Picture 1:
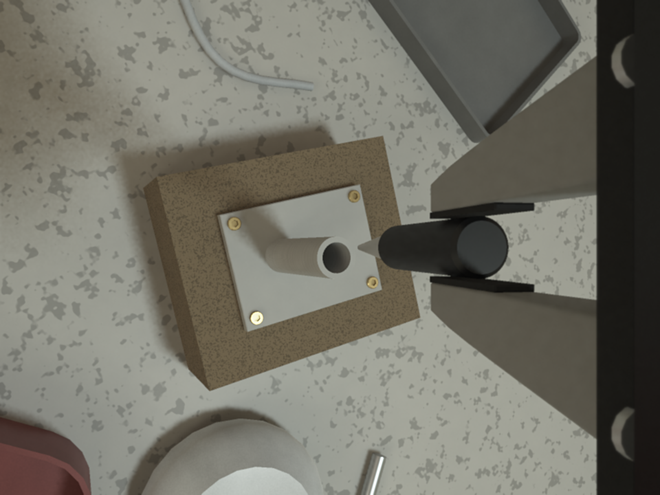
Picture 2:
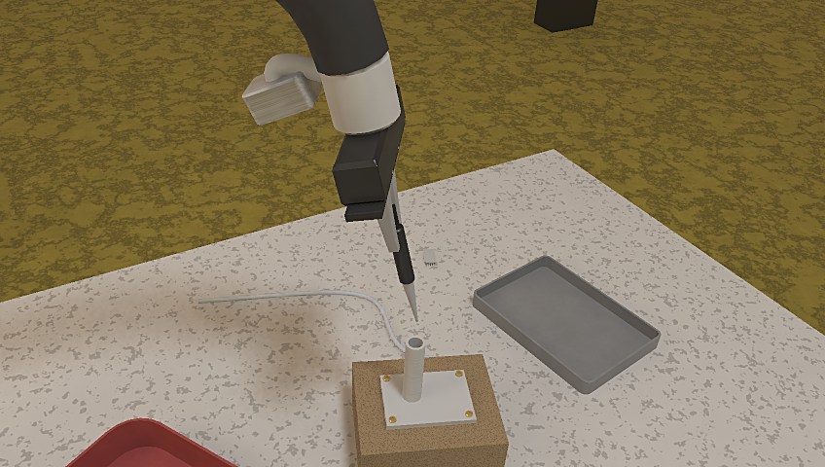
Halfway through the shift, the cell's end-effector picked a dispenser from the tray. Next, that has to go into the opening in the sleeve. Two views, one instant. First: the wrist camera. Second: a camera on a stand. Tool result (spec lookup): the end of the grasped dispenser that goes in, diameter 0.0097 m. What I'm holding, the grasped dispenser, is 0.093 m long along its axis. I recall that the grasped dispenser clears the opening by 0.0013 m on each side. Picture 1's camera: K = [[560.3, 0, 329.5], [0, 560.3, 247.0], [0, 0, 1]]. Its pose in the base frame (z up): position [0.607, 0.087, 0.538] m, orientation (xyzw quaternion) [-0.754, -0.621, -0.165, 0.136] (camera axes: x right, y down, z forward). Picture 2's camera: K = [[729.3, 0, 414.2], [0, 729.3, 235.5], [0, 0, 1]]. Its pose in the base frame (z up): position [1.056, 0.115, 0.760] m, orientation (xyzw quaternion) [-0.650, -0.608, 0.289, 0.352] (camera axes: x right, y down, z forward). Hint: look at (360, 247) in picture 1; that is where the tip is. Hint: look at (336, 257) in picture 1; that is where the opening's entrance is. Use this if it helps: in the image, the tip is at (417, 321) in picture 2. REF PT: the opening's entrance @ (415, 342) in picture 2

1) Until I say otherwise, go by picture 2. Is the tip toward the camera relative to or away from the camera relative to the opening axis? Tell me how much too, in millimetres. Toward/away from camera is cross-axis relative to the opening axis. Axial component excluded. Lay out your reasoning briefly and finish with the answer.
Picture 2: tip at (417, 321), opening at (415, 342)
Picture 1: tip at (360, 247), opening at (336, 257)
Let g be the gap along the axis, d the offset away from picture 2's camera, and s the offset to the right in picture 2
s ≈ -0.2 mm
In picture 2 it looks 17.2 mm out along the axis: 0.72 g + 0.7 d = 17.2
In picture 1 it looks -4.0 mm across the axis (down is positive): -1.0 d - 0.09 s = -4.0
Solving: g = 20.0 mm, d = 4.0 mm
So: away, 4.0 mm
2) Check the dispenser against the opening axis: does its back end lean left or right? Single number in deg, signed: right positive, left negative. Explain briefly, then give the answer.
Tip at (417, 321)
50 mm back along its center line: (405, 272)
If it were straight, that would be at (420, 272)
The difference has a component of 14.8 px left
At about 1.31 px/mm, that's 14.8 / 1.31 = 11.3 mm
Its back end leans asin(11.3 / 50) = 13° that way, so its tip points right
So: -13
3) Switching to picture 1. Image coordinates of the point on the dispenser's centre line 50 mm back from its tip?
(407, 247)
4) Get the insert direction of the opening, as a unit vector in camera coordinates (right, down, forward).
[-0.42, 0.00, 0.91]
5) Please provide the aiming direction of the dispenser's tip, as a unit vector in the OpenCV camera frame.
[-0.20, 0.00, 0.98]
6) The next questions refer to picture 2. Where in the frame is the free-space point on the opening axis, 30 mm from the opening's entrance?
(417, 315)
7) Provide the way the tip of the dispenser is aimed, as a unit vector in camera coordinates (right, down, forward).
[0.18, 0.81, 0.56]
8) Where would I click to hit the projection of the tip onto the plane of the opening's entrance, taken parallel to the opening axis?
(415, 339)
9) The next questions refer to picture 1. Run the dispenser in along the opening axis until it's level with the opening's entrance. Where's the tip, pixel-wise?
(335, 247)
